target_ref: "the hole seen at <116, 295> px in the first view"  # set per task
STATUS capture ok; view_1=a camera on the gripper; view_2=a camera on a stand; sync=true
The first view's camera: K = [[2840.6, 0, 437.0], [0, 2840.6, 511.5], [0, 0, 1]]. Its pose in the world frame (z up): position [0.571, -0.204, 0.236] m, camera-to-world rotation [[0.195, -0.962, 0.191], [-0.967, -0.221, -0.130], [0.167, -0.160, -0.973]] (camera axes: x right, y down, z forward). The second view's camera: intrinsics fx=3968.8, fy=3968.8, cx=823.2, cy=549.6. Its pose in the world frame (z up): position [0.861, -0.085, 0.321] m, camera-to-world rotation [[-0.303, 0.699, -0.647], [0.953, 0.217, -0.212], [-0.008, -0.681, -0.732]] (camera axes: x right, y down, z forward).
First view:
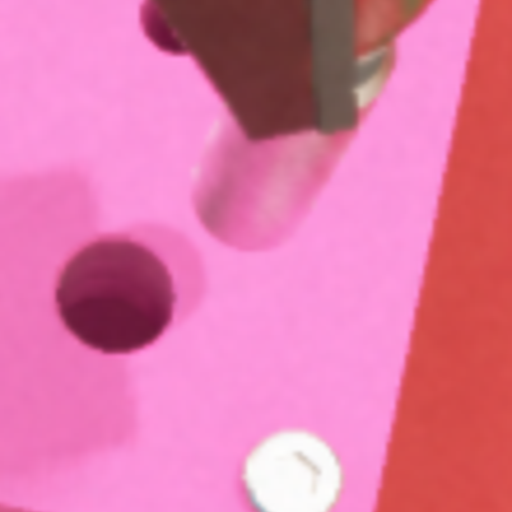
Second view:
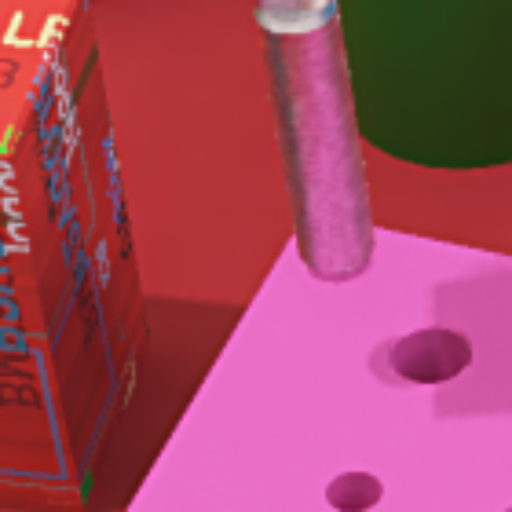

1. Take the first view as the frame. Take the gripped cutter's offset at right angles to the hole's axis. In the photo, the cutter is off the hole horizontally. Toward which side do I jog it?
The left side
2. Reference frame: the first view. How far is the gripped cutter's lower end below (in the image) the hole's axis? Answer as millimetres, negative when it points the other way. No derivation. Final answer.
-2.7
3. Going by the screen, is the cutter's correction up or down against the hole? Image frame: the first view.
The correction is down on the screen.
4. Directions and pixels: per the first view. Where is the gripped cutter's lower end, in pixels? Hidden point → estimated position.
(249, 196)
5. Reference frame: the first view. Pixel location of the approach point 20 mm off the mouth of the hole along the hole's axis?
(136, 213)
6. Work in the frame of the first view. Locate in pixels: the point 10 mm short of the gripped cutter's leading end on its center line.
(273, 148)
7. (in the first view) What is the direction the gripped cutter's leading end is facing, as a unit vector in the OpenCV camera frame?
[-0.20, 0.16, 0.97]
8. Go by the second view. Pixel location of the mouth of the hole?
(430, 353)
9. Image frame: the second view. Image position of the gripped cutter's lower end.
(337, 251)
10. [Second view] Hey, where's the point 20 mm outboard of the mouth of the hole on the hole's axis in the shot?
(413, 195)
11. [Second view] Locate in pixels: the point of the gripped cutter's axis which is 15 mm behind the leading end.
(316, 127)
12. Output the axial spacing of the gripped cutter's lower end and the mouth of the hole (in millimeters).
14.9
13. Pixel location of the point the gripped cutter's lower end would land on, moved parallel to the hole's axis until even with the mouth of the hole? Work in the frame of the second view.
(353, 367)
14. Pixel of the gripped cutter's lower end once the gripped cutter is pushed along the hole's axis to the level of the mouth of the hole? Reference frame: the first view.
(225, 258)
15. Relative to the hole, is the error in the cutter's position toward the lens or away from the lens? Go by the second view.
Toward the lens
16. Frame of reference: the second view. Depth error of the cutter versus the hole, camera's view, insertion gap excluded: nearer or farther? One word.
nearer
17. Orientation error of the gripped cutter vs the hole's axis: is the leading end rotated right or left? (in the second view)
right
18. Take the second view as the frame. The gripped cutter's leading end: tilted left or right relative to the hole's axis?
right
